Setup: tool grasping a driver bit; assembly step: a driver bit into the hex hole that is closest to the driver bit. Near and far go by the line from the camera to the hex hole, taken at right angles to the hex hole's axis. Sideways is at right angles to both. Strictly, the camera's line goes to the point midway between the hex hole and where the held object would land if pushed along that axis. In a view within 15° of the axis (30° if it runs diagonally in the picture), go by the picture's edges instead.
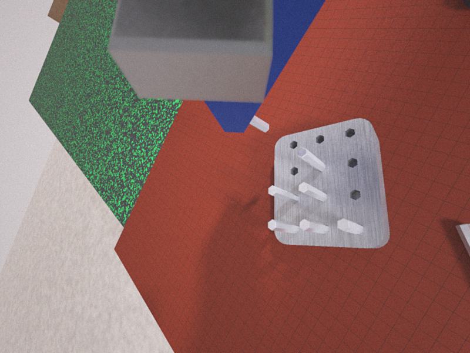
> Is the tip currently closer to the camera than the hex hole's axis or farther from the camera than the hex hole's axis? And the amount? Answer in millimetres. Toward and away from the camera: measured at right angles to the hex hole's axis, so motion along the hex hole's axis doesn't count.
0.0 mm

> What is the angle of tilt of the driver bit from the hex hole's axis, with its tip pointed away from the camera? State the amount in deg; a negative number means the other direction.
-3

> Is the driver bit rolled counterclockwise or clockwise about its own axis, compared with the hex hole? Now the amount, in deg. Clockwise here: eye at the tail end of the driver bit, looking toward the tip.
Unclear from this view: probably between 21° clockwise and 12° counterclockwise. I'd look again from closer, or from another side.

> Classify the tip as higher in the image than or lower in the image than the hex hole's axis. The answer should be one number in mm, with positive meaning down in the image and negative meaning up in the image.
2.4

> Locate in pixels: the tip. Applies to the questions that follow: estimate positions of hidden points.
[265, 128]

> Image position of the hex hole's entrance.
[293, 144]

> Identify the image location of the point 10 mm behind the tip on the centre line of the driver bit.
[256, 122]

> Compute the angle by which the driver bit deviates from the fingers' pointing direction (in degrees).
42

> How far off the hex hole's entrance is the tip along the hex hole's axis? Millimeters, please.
37.3 mm

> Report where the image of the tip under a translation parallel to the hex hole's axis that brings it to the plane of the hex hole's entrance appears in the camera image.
[291, 147]

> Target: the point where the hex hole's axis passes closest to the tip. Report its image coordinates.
[268, 125]

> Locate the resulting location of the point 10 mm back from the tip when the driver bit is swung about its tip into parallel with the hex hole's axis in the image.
[257, 121]
